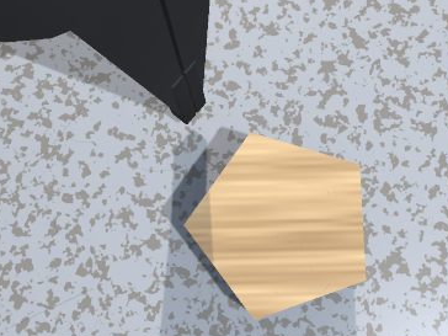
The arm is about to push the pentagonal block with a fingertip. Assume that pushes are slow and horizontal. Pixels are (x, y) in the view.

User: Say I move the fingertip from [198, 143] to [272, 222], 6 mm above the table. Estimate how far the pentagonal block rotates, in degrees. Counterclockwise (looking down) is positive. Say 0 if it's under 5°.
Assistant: 0
